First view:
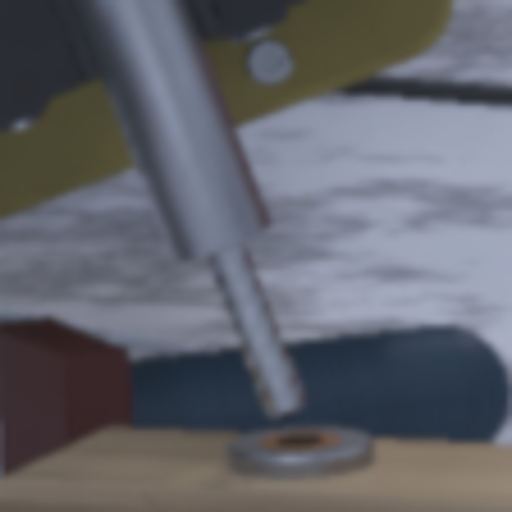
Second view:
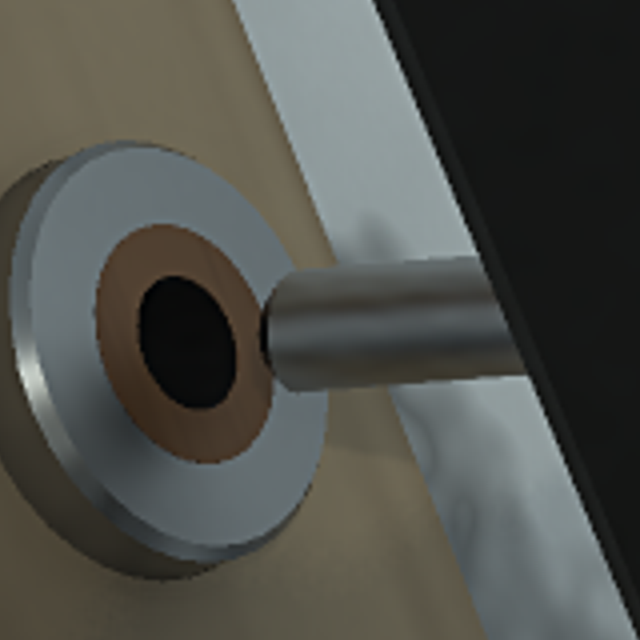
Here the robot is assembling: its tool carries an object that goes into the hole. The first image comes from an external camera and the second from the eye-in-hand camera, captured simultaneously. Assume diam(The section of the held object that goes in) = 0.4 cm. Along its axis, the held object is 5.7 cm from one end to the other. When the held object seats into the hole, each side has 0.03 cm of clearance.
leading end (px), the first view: (288, 413)
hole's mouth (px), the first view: (300, 441)
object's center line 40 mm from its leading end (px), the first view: (139, 26)
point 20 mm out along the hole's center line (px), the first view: (292, 238)
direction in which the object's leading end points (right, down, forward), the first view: [0.33, 0.92, 0.22]
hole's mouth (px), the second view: (187, 343)
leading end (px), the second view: (279, 332)
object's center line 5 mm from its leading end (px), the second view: (427, 320)
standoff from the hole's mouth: 2.9 mm
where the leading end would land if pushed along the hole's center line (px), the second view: (205, 362)
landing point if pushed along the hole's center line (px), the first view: (290, 442)

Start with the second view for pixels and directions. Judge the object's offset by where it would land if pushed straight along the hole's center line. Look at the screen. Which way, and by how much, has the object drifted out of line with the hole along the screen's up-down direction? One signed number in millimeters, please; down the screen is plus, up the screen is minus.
+0.8 mm

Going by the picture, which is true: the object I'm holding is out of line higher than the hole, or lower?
lower

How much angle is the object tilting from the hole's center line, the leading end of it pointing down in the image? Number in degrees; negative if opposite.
-16.9

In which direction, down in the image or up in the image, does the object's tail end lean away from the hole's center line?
down

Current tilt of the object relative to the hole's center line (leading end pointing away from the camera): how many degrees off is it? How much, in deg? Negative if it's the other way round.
-7.7

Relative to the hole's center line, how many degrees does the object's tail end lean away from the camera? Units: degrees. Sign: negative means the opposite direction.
7.7

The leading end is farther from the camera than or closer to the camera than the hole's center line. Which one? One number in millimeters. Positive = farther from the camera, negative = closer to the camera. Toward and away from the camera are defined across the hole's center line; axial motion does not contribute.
0.5

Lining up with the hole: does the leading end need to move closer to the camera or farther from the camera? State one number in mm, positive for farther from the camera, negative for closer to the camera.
-0.5

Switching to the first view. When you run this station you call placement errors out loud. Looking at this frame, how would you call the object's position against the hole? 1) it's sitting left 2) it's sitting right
1

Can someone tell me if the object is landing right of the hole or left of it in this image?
It's landing left of it.
